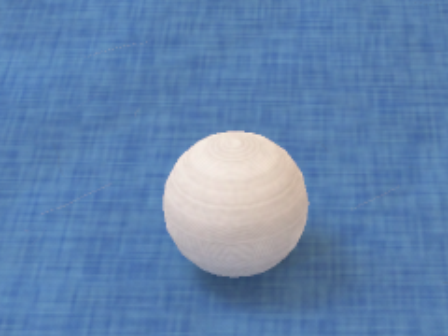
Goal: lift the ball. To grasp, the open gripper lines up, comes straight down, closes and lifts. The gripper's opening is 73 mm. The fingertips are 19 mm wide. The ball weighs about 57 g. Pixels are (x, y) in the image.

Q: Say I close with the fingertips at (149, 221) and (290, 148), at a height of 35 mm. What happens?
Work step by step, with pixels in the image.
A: Way in: clear.
The fingers overlap it by 22 mm from their tips.
Width at the pads: 53 mm
Once gripped, the pads press on it about 10° from head-on.
Weight: about 57 g
Center of mass: (235, 204), 7 mm horizontally from the middle of where it's gripped
The pads can hold that.
Answer: It's held firmly, and lifts cleanly.
